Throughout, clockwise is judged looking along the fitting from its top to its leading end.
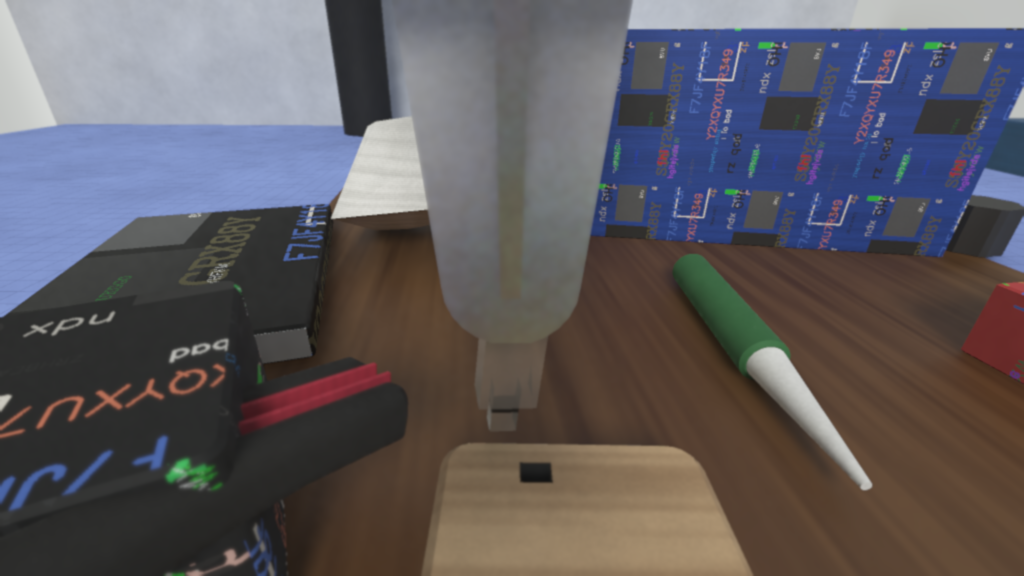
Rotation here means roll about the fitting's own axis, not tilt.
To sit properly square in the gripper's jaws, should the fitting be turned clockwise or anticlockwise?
Clockwise
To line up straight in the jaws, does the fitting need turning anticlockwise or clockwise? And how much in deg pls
Clockwise, 10 degrees
